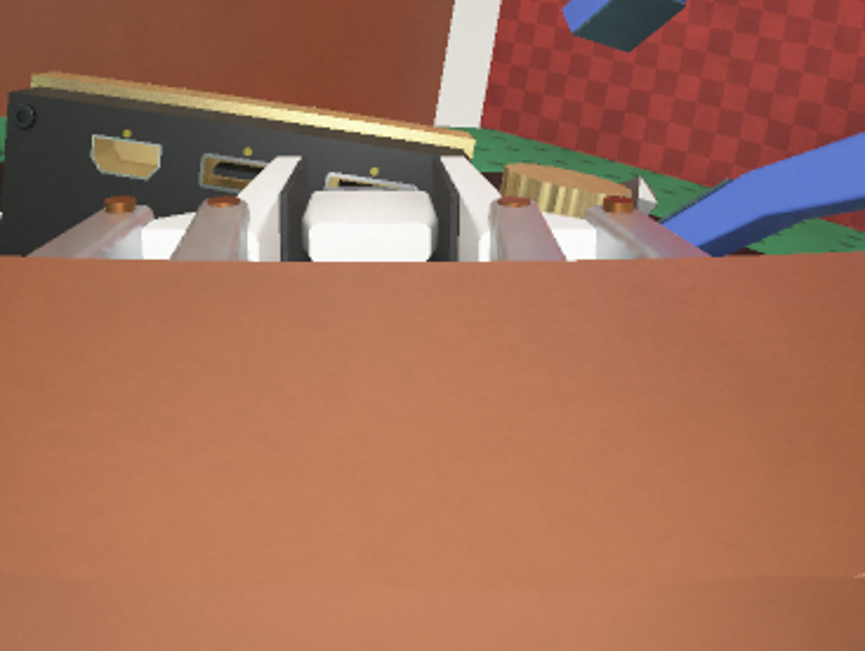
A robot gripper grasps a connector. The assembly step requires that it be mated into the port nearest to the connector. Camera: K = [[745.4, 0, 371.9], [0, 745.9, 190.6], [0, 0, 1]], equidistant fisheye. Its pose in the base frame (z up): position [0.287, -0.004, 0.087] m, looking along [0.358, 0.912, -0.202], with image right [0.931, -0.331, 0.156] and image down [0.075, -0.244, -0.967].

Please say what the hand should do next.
Twist the connector 9.0° clockwise, as seen from its rear end. Then push it straight in.
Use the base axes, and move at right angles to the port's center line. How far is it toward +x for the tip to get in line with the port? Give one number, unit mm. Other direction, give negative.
0.0
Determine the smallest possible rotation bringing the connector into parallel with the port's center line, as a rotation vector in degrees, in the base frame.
[0, 0, 0]
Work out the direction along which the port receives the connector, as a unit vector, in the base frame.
[0.33, 0.94, 0.00]
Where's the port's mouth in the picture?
(370, 196)
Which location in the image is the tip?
(370, 200)
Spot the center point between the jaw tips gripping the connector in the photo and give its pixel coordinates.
(370, 210)
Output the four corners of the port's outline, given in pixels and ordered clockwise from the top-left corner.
(330, 175), (414, 189), (410, 216), (326, 203)
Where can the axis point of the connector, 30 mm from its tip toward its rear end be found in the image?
(369, 234)
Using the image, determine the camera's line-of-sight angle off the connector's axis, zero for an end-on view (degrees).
12.6°
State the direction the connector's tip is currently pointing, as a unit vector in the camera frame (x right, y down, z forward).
[0.00, -0.21, 0.98]
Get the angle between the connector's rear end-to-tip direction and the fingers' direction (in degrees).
0.1°
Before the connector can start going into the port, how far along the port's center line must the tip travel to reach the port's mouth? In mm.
Unclear when looking along the axis: about 0 to 13 mm. A side view would settle it.
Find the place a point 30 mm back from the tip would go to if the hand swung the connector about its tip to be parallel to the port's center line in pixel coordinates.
(369, 234)
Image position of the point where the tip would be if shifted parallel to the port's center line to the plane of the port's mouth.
(370, 195)
